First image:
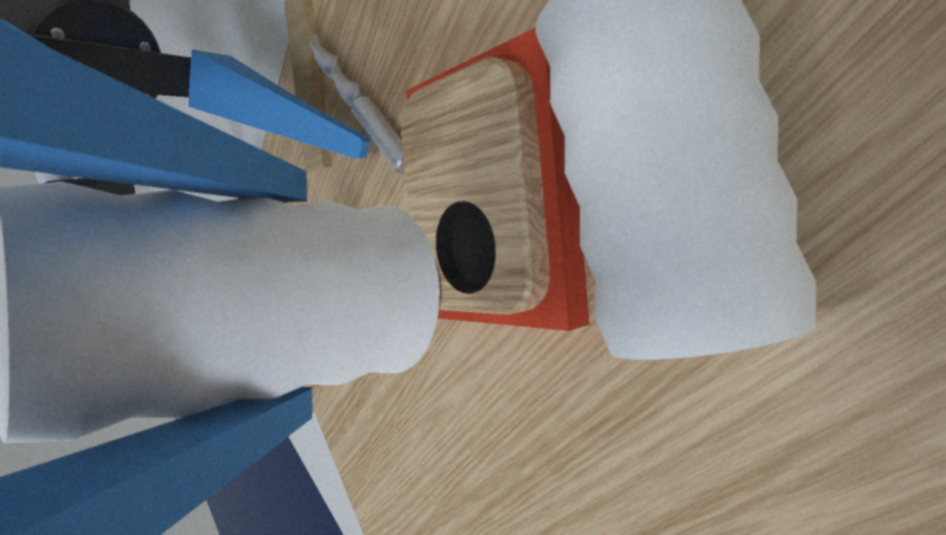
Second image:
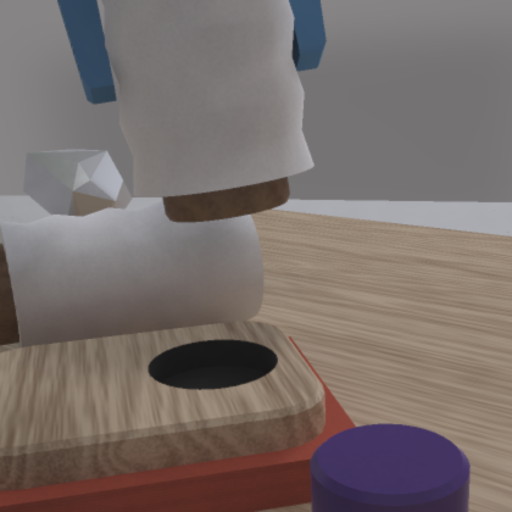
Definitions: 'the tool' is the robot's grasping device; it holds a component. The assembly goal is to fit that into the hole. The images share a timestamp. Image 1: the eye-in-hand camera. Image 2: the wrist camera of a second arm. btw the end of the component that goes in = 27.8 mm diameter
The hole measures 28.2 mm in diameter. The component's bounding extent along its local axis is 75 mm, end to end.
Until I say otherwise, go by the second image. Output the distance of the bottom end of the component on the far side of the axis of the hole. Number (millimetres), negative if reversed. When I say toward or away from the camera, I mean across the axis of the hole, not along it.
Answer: 13.9
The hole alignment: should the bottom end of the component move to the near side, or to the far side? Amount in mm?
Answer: 13.9 mm to the near side
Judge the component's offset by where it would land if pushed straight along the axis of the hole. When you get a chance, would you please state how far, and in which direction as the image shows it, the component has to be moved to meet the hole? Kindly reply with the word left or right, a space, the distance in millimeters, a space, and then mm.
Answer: left 5.9 mm
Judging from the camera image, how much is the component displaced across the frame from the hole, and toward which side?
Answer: 5.9 mm toward the right
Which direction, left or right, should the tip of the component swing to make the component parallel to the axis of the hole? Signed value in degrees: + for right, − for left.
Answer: -6
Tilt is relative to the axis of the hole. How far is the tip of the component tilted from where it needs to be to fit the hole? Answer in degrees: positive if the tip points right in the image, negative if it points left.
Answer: +6°
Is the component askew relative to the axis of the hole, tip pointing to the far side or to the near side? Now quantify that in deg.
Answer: 4° to the near side
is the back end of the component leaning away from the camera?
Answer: yes
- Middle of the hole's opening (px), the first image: (463, 247)
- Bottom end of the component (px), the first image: (406, 287)
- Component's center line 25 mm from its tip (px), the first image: (312, 293)
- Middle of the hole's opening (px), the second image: (212, 362)
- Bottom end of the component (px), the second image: (228, 209)
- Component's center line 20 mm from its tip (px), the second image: (213, 116)
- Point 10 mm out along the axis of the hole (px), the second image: (209, 319)
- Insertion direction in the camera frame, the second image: [0.05, 0.94, 0.34]
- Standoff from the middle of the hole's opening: 30.5 mm
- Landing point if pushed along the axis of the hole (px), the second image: (237, 338)
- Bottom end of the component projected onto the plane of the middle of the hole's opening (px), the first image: (495, 273)
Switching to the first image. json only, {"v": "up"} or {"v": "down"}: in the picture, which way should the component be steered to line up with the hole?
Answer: {"v": "up"}
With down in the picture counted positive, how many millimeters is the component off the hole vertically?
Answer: 8.6 mm
